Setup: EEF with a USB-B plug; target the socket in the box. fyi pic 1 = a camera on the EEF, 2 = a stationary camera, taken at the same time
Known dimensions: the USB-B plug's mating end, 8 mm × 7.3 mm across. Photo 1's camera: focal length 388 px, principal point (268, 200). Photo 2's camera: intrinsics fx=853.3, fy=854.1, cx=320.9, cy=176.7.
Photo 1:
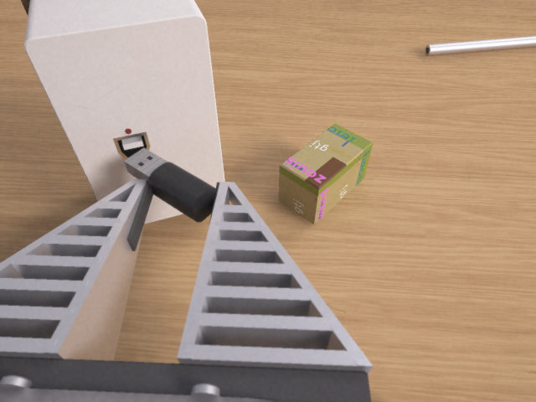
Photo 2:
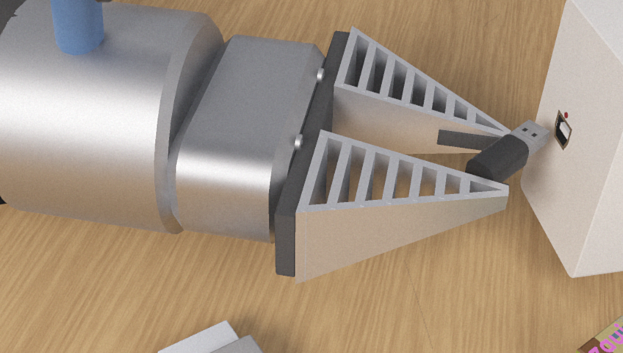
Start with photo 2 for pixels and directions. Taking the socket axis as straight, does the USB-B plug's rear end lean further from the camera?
No
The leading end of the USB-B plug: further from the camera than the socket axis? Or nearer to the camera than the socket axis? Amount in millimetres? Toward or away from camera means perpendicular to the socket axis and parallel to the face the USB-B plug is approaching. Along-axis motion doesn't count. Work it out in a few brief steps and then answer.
Photo 2: tip at (537, 133), socket at (562, 131)
Photo 1: tip at (136, 162), socket at (133, 146)
Let g be the gap along the axis, d the offset away from photo 2's camera, and s the offset downward in photo 2
s ≈ -0.1 mm
In photo 2 it looks 7.5 mm out along the axis: 0.9 g + 0.43 d = 7.5
In photo 1 it looks -0.1 mm across the axis (right is positive): -0.68 d + 0.73 s = -0.1
Solving: g = 8.3 mm, d = 0.0 mm
=> 0.0 mm
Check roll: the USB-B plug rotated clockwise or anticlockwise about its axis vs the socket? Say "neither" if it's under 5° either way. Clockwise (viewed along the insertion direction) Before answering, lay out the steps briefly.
Across its tip, its midline runs from (527, 128) to (548, 139)
Matched to the socket, that would run from (527, 128) to (548, 139)
So it's rolled about 0°
=> neither
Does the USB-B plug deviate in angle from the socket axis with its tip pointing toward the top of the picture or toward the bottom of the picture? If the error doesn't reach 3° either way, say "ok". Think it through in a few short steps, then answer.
Tip at (537, 133)
30 mm back along its center line: (479, 175)
If it were straight, that would be at (447, 143)
The difference has a component of 34.6 px toward the bottom of the picture
At about 3.27 px/mm, that's 34.6 / 3.27 = 10.6 mm
Its rear end leans asin(10.6 / 30) = 21° that way, so its tip points toward the top of the picture
=> Up
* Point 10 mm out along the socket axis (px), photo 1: (137, 166)
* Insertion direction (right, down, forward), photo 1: [-0.34, -0.70, 0.63]
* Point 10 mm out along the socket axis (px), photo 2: (532, 134)
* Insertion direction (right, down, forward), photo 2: [0.98, -0.11, 0.17]
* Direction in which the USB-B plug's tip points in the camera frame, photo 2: [0.71, -0.44, 0.54]
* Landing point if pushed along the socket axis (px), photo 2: (562, 131)
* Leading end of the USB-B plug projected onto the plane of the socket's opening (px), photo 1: (133, 146)
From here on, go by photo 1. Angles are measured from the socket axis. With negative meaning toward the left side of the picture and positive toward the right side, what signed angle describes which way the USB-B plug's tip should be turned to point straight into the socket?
+33°
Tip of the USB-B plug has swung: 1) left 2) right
1
